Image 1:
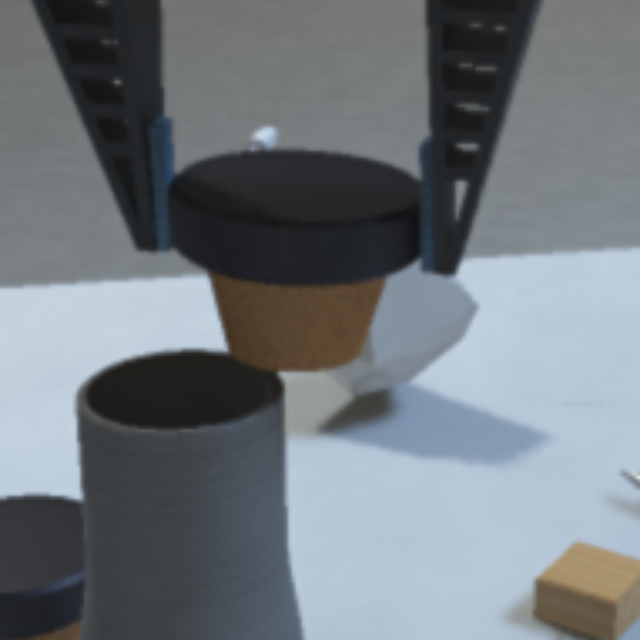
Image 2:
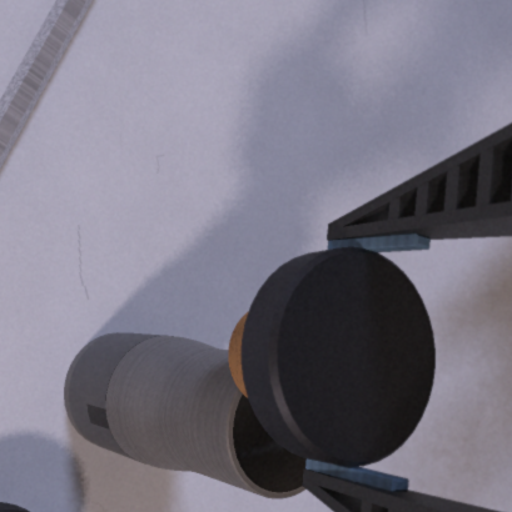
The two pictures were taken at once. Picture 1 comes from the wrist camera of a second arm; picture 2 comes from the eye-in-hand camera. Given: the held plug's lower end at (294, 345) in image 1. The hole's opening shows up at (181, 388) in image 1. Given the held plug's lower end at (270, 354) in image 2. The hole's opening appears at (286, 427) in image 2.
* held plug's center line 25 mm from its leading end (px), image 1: (301, 193)
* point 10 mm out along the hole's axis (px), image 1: (178, 328)
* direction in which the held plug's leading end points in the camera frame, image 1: [-0.10, 0.95, 0.30]
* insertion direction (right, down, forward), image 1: [-0.05, 0.94, 0.33]
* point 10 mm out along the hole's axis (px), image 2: (317, 434)
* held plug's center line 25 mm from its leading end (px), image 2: (354, 355)
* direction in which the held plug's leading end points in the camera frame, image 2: [-0.49, 0.06, 0.87]
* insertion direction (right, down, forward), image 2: [-0.52, 0.00, 0.86]
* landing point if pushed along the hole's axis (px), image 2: (257, 353)
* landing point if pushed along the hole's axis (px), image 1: (295, 371)

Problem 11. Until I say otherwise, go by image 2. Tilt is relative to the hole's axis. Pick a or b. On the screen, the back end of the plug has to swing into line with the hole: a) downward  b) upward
a

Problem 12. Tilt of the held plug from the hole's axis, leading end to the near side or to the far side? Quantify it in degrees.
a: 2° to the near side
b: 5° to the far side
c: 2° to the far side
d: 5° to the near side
c

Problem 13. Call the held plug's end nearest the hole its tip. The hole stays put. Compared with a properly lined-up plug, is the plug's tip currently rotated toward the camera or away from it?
The tip is rotated 2° away from the camera.

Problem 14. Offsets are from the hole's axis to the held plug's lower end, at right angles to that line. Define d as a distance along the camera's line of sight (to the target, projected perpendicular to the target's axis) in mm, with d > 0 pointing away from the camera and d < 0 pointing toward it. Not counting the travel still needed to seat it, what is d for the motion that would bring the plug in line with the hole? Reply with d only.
10.4

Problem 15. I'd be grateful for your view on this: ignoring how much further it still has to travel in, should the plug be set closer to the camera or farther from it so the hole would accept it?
farther

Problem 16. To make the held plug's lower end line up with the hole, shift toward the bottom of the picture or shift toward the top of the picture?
down

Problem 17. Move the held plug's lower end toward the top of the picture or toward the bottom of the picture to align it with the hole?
down

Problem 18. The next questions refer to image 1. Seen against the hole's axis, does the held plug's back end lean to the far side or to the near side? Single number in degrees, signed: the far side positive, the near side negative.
1

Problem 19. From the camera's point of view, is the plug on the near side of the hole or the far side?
The far side.

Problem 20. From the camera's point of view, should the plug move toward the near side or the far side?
Toward the near side.
